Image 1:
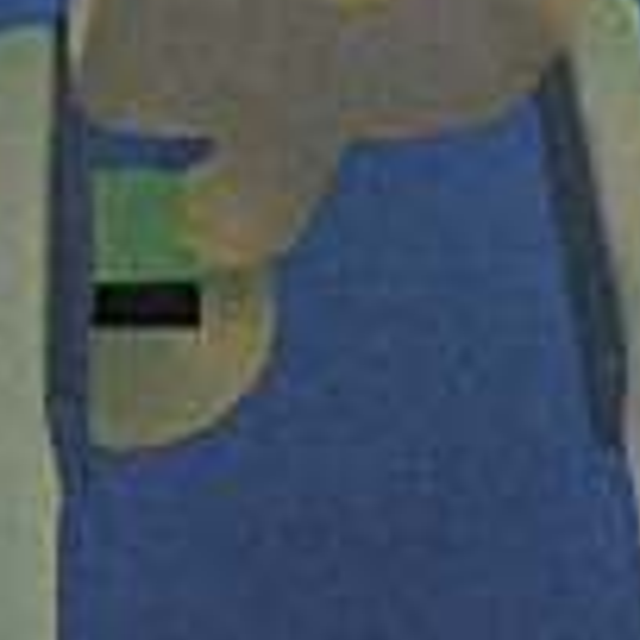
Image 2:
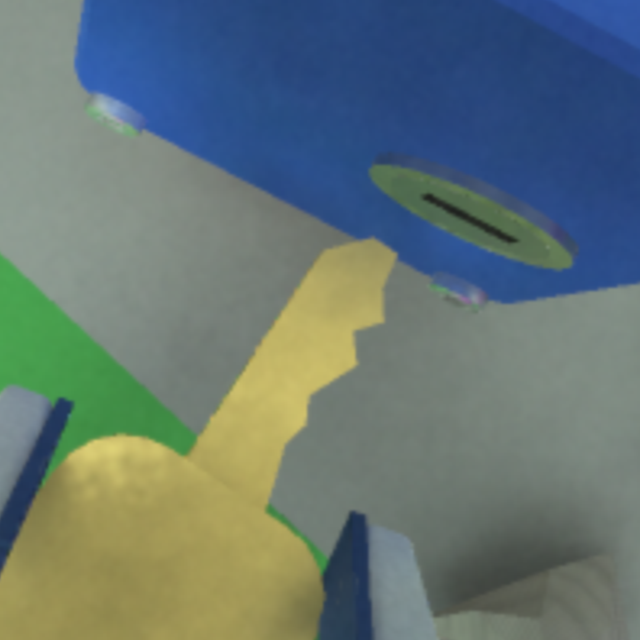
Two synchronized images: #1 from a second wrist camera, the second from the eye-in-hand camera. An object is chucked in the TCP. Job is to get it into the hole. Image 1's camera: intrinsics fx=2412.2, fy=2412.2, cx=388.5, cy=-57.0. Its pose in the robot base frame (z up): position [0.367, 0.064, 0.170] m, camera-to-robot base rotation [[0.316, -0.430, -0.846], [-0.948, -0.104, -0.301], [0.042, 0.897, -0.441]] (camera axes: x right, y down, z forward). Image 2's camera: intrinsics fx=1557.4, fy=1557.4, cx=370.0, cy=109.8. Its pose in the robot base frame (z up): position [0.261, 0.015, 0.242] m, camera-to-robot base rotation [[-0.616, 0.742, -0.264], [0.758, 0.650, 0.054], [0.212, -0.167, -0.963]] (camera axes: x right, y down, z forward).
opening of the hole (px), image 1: (131, 305)
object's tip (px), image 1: (215, 247)
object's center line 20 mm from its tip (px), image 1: (276, 118)
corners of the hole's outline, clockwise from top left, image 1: (63, 281), (199, 280), (199, 328), (62, 330)
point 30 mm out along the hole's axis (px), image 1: (129, 115)
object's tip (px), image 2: (382, 247)
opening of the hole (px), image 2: (469, 218)
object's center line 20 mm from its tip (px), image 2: (239, 468)
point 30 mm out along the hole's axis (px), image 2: (300, 581)
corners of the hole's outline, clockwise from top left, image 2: (419, 196), (428, 192), (520, 240), (509, 243)
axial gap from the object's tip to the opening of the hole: 4.9 mm
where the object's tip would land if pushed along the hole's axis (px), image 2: (409, 192)
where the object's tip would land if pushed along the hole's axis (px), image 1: (213, 273)
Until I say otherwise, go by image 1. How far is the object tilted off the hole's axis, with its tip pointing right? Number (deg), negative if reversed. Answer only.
-7.4
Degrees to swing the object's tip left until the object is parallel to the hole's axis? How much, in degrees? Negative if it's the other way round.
-7.4
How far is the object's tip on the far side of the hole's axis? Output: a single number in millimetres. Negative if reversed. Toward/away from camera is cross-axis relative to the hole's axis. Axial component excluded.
2.1
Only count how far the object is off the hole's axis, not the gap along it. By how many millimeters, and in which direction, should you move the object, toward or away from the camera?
2.1 mm toward the camera
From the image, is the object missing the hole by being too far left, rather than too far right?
No
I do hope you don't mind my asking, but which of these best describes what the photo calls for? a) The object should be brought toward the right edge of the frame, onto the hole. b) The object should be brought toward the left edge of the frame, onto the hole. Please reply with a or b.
b
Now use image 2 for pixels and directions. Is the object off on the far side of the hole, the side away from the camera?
Yes
